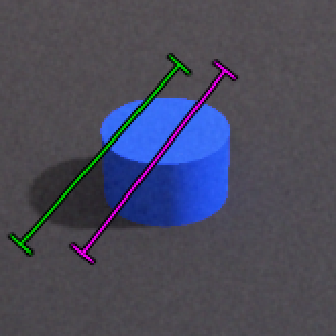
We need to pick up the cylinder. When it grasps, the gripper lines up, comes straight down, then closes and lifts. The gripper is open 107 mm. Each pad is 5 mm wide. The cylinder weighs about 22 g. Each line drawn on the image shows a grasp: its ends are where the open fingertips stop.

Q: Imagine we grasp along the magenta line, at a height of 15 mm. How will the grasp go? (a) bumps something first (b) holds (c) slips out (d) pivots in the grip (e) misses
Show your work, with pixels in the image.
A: Open fingertips: (82, 253) and (225, 70)
Way in: clear.
The fingers overlap it by 7 mm from their tips.
Width at the pads: 37 mm
Once gripped, the pads press on it head-on.
Weight: about 22 g
Center of mass: (165, 159), 1 mm horizontally from the middle of where it's gripped
The pads can hold that.
Answer: b
